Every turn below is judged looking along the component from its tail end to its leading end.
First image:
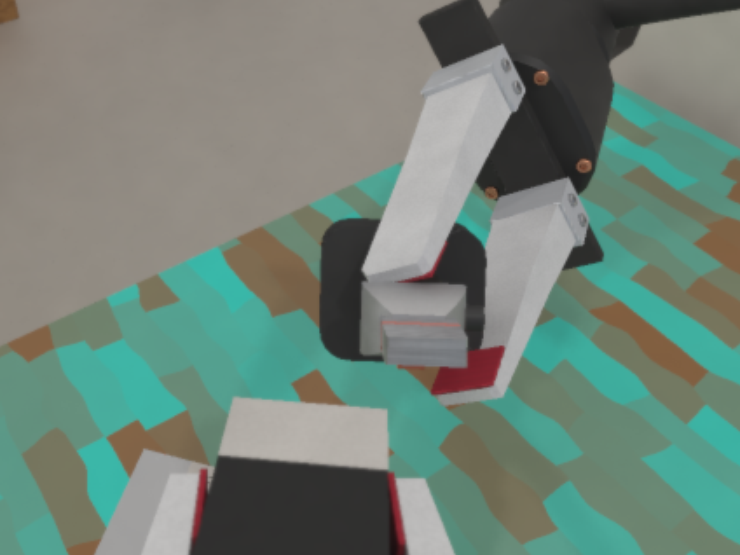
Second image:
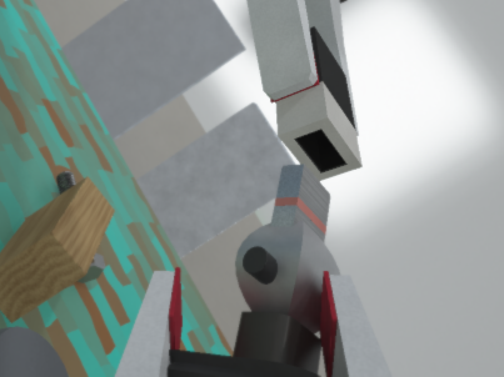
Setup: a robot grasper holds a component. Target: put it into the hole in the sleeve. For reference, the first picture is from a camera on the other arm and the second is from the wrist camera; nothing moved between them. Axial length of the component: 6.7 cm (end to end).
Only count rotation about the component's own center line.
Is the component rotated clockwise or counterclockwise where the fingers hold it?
counterclockwise
